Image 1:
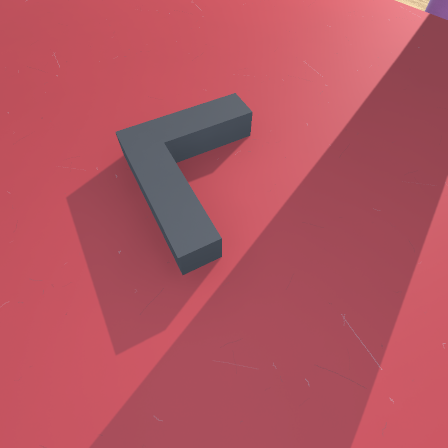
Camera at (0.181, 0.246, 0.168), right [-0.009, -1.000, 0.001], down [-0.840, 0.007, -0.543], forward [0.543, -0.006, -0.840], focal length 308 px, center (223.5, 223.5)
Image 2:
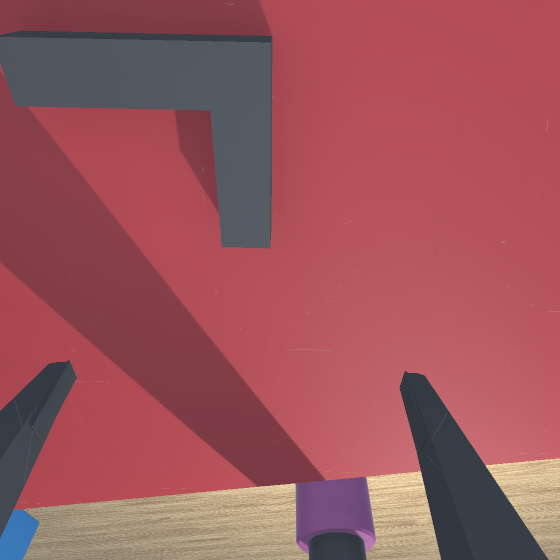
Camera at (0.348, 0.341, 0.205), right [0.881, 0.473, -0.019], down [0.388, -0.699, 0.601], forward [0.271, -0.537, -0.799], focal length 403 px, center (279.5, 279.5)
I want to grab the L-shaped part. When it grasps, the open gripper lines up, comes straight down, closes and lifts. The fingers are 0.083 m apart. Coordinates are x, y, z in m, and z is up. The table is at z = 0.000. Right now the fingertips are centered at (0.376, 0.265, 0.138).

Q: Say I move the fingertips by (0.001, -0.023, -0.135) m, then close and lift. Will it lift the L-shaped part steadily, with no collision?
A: Yes
